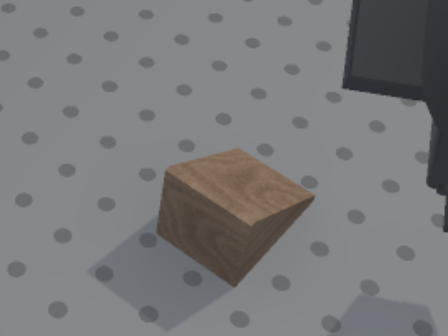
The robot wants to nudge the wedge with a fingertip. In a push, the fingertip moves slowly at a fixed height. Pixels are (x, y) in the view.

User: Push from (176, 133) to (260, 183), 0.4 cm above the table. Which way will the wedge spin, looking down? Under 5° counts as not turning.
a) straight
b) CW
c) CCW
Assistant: b
